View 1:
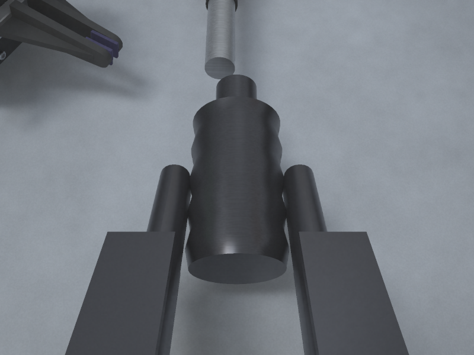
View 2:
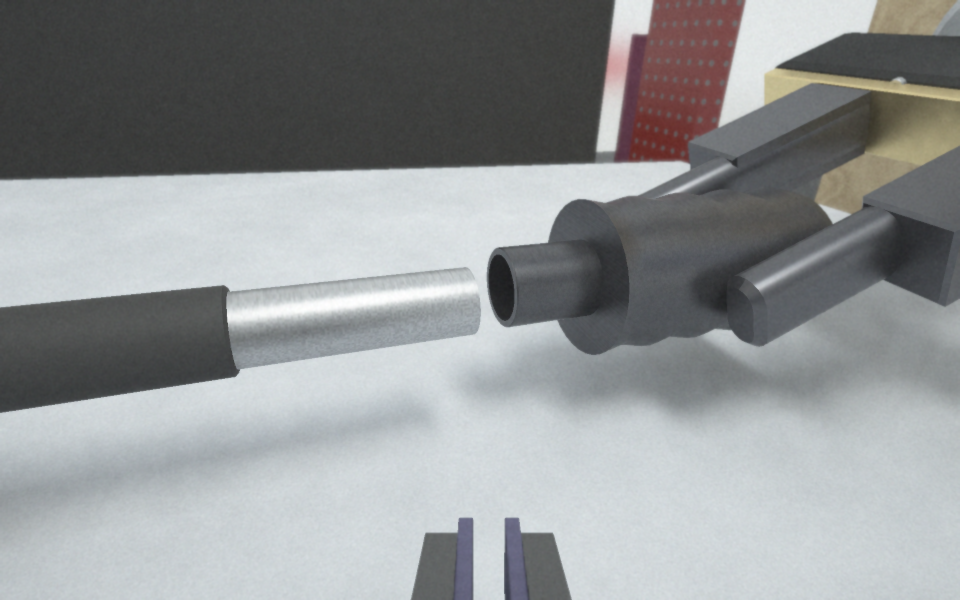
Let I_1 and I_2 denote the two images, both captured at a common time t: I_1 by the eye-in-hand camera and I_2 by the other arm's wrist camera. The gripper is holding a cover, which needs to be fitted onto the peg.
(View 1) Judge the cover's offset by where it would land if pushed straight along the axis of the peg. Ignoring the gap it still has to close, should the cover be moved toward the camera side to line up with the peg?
Yes
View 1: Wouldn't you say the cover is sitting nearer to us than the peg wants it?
No
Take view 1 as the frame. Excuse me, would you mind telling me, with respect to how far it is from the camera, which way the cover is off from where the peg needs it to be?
Too far from the camera
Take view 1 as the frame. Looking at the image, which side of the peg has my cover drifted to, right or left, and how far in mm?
Right, 8.2 mm
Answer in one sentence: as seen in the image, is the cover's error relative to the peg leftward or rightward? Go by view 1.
Its error is rightward.
